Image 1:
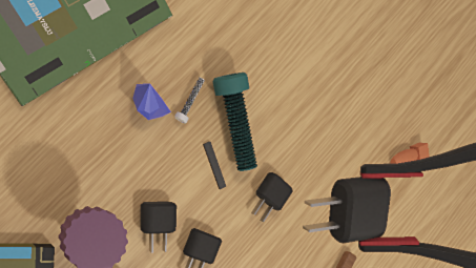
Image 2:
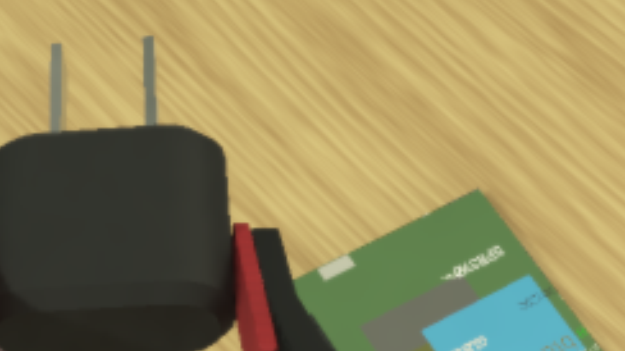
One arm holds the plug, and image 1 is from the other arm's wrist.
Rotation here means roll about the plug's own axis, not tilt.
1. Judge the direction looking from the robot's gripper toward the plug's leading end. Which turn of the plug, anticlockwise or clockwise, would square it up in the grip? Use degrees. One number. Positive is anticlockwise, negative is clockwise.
-6.9
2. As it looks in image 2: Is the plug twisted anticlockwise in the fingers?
Yes
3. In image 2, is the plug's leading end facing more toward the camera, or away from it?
Away
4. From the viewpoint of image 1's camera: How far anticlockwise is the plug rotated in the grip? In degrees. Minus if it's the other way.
-6.9
